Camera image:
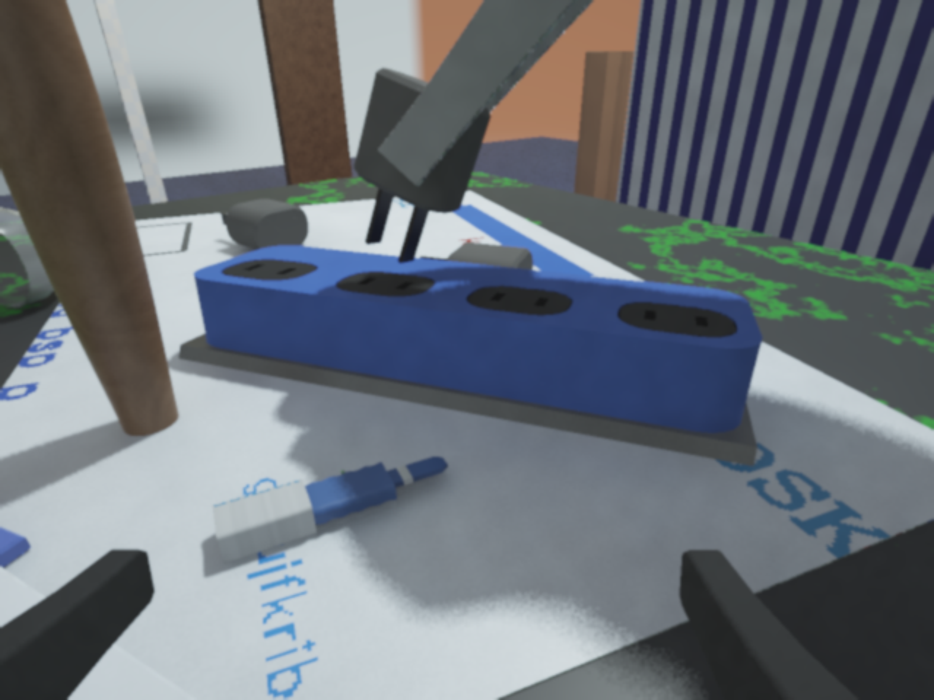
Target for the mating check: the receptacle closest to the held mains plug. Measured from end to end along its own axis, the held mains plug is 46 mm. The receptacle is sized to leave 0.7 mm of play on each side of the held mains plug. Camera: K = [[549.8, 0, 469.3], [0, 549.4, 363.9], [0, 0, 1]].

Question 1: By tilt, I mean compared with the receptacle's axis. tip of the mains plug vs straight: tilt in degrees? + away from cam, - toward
+7°
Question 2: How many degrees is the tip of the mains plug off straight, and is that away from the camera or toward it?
7°, away from the camera
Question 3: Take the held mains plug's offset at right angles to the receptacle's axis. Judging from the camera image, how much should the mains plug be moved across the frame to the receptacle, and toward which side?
1.3 mm toward the left
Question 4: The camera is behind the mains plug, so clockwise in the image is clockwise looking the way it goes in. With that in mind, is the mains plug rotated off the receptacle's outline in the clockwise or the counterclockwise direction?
It's rotated off in the clockwise direction.
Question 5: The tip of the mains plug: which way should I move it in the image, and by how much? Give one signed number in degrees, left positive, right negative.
-17°
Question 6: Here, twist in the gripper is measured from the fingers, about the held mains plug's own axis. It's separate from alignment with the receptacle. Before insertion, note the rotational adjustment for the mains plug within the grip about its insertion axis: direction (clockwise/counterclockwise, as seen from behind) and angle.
Counterclockwise, 28°
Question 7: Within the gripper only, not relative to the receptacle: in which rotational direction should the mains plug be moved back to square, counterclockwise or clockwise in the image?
Counterclockwise
